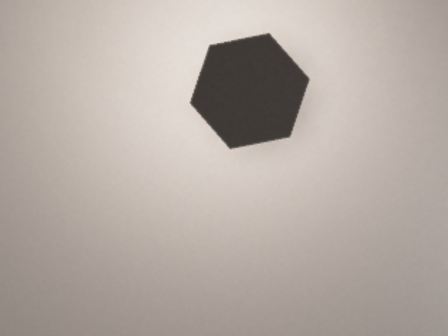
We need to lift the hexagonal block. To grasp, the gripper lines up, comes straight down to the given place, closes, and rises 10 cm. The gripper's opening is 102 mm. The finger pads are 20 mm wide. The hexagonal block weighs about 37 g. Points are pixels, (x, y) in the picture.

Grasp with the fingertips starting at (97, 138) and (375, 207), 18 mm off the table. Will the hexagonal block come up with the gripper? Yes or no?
No
